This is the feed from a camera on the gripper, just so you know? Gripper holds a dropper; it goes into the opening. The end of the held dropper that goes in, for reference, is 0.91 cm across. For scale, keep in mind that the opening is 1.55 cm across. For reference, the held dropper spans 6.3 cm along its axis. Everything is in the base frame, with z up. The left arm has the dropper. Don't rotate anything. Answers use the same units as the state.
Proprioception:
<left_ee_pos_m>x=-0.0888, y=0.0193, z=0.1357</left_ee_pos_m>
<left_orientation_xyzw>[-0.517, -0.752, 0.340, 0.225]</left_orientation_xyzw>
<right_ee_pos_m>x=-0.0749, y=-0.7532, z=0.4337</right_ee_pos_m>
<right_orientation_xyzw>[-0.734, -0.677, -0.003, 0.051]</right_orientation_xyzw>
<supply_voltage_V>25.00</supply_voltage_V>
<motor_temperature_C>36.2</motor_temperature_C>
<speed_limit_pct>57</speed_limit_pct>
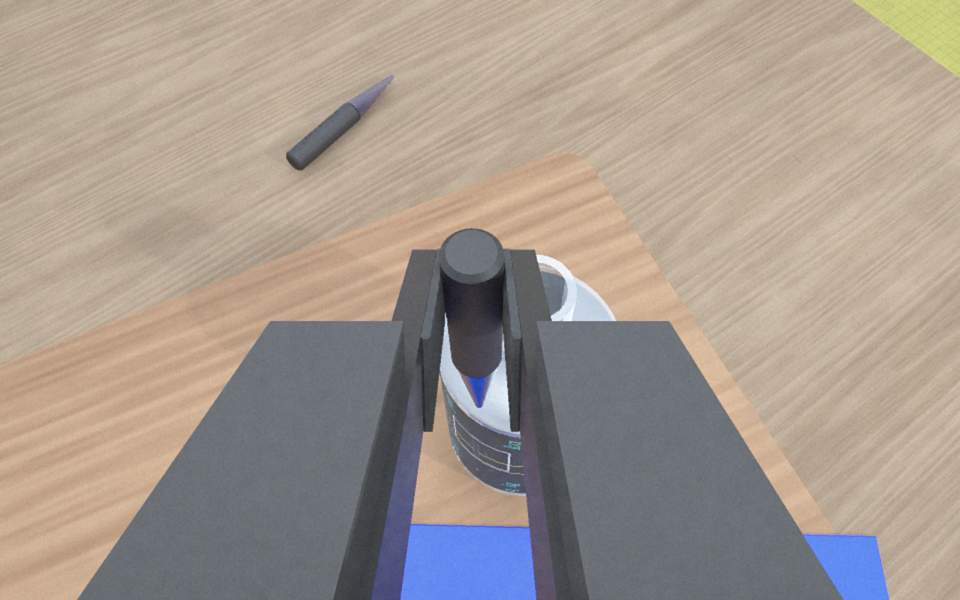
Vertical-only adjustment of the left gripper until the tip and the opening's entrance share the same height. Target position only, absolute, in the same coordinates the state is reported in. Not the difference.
x=-0.0888, y=0.0193, z=0.1339
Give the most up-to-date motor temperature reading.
36.2 C
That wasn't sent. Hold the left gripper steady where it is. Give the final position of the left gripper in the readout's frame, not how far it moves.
x=-0.0888, y=0.0193, z=0.1357
